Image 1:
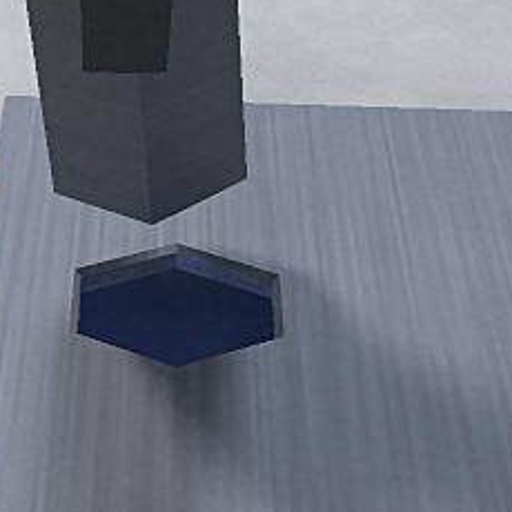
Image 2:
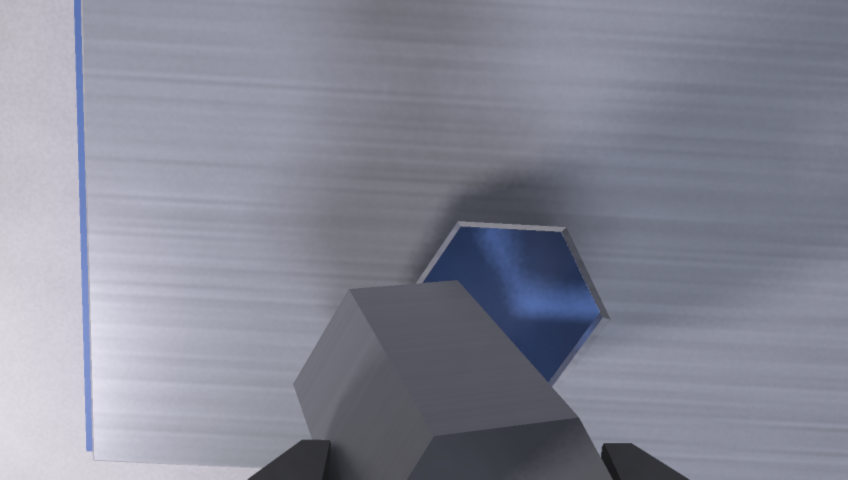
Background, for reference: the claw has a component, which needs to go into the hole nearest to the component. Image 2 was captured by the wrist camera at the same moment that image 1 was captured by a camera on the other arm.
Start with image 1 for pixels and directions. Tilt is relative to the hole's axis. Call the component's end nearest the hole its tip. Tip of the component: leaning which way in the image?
Right
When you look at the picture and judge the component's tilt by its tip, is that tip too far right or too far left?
The tip is too far right.
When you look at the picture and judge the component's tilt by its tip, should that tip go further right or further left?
The tip should go further left.
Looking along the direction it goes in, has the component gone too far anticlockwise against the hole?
Yes
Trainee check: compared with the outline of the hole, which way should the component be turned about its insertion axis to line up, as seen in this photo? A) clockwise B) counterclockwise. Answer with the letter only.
A
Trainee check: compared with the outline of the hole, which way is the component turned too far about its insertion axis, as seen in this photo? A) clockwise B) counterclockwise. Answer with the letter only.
B
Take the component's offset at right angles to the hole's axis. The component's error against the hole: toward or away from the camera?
Away
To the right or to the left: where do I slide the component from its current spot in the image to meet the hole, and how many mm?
To the right, 5 mm
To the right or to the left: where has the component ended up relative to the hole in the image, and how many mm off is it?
To the left, 5 mm
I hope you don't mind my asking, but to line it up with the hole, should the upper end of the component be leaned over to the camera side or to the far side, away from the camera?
Far side
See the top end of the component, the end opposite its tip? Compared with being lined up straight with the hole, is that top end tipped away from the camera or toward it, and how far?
Toward the camera, 16.5 degrees.
